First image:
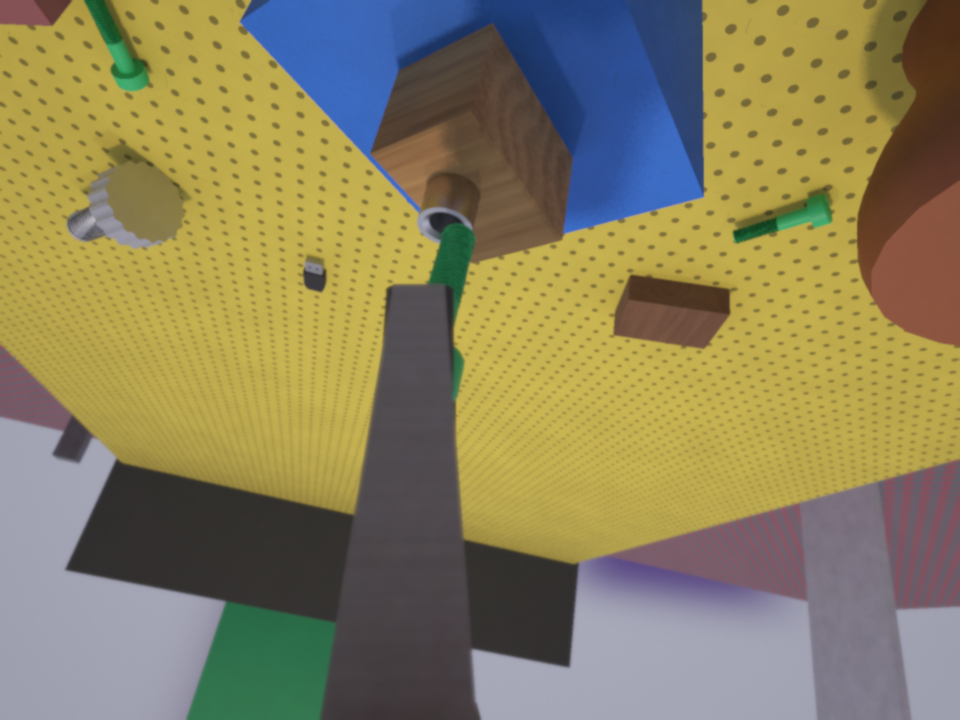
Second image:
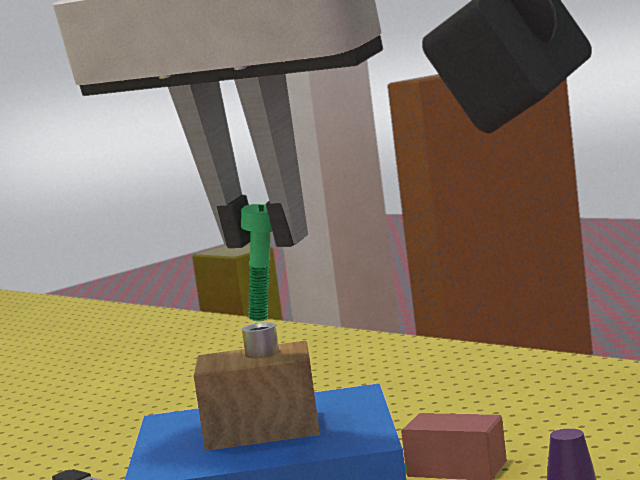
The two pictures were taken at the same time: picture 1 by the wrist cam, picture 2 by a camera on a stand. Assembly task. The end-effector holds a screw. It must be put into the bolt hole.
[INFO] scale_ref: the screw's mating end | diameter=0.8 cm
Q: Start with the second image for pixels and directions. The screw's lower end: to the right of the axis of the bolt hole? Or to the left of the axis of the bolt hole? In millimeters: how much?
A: Right, 0.2 mm
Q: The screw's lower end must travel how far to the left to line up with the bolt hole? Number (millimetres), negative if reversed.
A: 0.2
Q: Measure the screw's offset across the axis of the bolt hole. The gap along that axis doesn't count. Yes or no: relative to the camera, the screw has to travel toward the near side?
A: No
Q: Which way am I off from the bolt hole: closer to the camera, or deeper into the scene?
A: Closer to the camera.
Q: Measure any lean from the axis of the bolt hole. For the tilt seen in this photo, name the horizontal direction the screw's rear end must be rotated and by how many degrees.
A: Left, 9°
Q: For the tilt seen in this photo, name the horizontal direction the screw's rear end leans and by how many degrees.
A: Right, 9°
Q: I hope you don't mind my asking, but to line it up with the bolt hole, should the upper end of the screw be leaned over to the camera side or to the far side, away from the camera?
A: Far side
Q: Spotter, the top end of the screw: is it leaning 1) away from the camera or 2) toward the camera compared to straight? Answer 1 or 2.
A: 2
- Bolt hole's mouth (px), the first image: [444, 227]
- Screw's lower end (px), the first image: [459, 236]
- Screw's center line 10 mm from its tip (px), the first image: [451, 264]
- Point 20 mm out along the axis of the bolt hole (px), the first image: [428, 295]
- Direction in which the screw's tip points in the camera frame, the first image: [0.15, -0.77, 0.62]
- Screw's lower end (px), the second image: [257, 318]
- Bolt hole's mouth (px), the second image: [258, 326]
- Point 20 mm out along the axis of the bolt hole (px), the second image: [251, 278]
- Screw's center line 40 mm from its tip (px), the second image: [260, 220]
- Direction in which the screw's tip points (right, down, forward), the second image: [-0.04, 0.96, 0.27]
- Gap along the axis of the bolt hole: 4.8 mm
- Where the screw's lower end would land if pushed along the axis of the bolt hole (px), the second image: [259, 330]
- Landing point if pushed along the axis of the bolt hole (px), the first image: [463, 220]
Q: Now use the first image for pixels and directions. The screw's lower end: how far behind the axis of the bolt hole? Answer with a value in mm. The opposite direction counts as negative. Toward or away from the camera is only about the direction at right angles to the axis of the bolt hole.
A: -4.2
